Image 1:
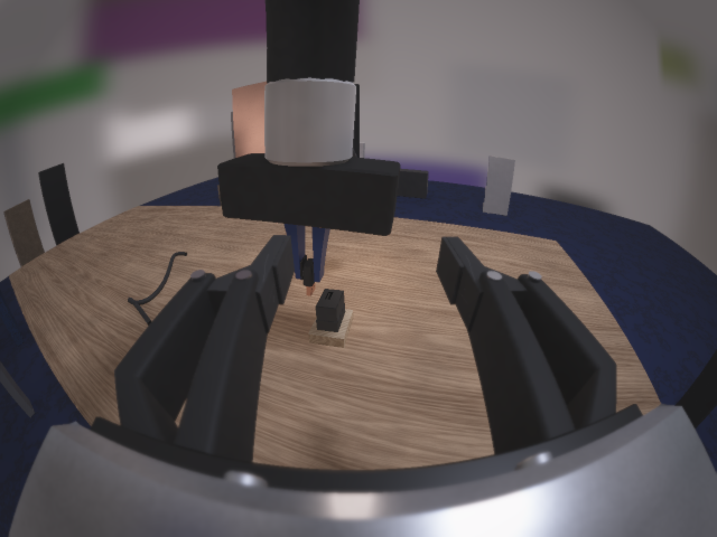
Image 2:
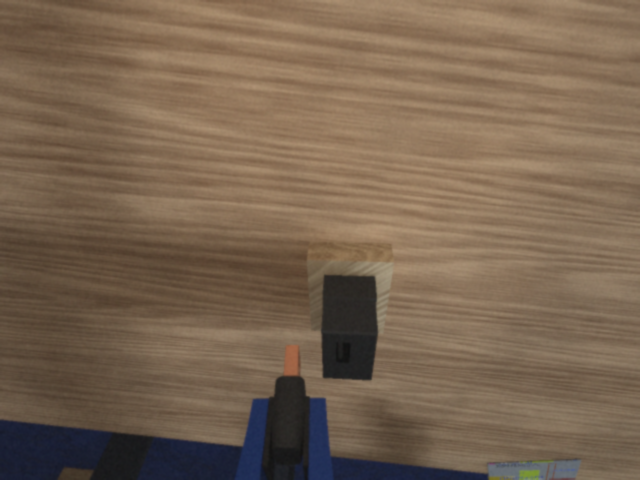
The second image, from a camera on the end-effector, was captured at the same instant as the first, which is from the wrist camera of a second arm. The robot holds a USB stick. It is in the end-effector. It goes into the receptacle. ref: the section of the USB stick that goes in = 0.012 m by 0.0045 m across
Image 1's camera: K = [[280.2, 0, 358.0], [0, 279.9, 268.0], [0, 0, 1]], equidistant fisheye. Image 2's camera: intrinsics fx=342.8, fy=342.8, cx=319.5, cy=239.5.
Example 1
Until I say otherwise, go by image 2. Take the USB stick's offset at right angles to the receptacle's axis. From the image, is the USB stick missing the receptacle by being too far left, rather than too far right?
Yes

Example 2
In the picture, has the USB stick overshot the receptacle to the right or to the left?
It has overshot to the left.

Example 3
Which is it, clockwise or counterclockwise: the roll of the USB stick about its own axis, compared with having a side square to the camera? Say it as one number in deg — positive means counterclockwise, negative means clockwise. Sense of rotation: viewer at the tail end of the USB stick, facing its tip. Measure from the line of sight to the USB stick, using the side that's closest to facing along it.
5

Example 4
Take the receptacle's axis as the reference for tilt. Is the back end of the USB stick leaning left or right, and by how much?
Right, 4°

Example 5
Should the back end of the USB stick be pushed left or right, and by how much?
Left, 4°

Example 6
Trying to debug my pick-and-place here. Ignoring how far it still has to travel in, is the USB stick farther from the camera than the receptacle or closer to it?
Farther

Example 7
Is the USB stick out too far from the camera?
Yes

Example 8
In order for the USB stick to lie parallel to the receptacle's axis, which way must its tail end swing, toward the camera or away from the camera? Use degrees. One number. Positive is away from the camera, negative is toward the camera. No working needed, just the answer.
-2

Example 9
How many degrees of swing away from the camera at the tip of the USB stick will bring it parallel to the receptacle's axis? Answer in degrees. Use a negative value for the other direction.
2
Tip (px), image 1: (310, 292)
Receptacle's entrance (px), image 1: (329, 295)
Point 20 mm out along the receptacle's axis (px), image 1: (327, 276)
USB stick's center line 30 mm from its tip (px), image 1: (309, 263)
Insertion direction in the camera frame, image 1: [0.00, 0.88, 0.47]
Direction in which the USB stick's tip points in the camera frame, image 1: [-0.06, 0.85, 0.52]
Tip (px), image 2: (293, 354)
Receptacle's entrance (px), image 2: (343, 352)
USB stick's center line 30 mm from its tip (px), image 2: (287, 451)
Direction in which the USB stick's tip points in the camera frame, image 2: [-0.01, -0.66, 0.75]
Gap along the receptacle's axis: 1 mm
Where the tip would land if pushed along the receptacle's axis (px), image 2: (294, 350)
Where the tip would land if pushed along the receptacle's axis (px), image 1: (311, 293)
